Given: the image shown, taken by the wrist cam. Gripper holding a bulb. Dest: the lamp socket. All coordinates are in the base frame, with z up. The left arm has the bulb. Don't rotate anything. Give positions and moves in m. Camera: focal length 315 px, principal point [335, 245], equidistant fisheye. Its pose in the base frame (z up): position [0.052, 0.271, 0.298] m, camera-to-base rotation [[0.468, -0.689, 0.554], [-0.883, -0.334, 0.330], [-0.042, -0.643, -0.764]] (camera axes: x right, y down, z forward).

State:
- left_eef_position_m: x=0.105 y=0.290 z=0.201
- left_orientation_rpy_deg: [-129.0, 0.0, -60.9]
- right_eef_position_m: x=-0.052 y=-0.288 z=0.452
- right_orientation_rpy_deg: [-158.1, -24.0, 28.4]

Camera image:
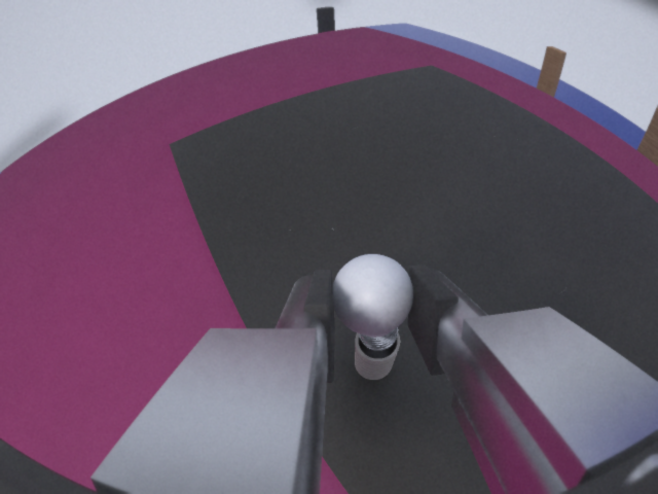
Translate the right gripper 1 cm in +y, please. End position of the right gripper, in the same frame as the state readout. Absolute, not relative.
x=-0.052 y=-0.278 z=0.452
